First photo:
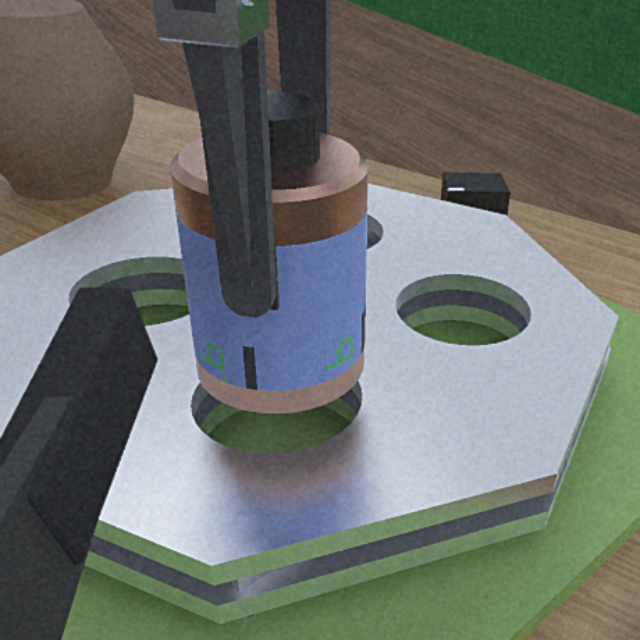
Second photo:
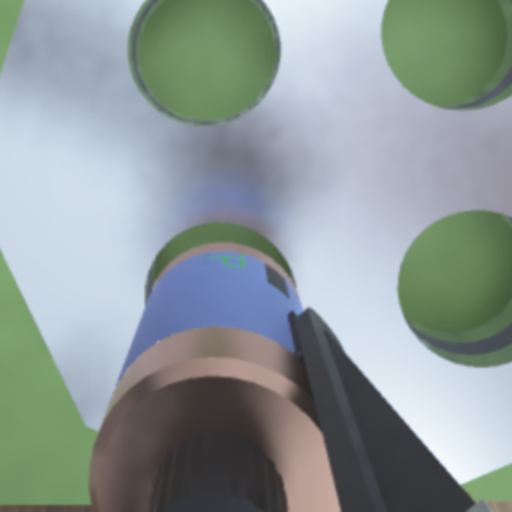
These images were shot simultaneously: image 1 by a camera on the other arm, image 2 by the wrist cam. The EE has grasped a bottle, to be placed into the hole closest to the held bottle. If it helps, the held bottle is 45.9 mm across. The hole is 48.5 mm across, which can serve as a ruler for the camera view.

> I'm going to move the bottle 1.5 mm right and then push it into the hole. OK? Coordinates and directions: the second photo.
No. That move goes the wrong way. Move the bottle 1.5 mm left. Then guide it straight in.
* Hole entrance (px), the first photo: (278, 396)
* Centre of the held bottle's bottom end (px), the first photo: (282, 366)
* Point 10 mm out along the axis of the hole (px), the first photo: (276, 368)
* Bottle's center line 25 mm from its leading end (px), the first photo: (278, 290)
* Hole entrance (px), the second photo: (220, 298)
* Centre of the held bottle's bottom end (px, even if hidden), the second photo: (224, 317)
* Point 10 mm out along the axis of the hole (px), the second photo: (219, 313)
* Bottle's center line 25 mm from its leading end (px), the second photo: (222, 367)
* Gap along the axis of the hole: 10.4 mm
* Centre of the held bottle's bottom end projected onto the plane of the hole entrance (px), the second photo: (224, 301)
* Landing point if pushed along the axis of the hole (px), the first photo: (284, 395)
